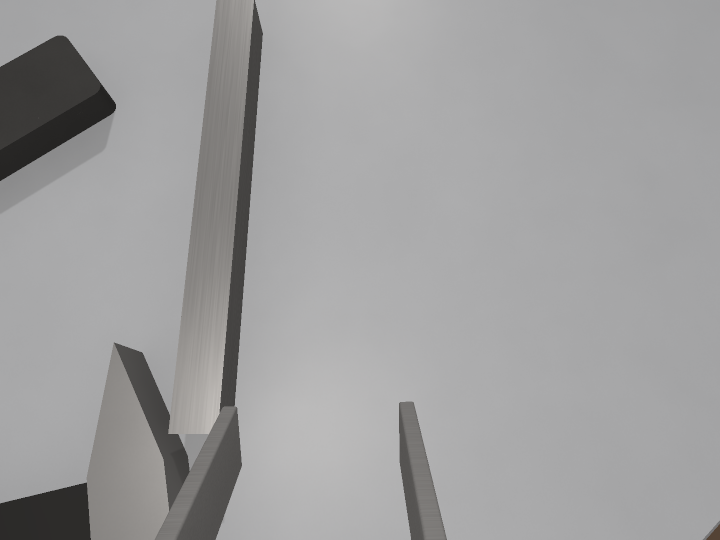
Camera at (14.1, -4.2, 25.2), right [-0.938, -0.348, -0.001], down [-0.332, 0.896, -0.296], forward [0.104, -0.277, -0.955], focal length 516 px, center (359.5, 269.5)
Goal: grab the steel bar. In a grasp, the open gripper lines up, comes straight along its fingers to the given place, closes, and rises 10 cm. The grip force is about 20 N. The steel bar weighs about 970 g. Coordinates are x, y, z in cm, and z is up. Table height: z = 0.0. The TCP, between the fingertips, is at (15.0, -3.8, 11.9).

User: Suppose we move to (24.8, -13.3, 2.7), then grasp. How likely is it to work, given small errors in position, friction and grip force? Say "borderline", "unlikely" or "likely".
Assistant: likely

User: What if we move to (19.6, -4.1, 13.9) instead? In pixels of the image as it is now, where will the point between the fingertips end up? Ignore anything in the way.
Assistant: (125, 344)

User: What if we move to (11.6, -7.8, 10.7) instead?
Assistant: (488, 339)

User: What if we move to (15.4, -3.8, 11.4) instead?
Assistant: (307, 427)

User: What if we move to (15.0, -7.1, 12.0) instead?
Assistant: (365, 310)
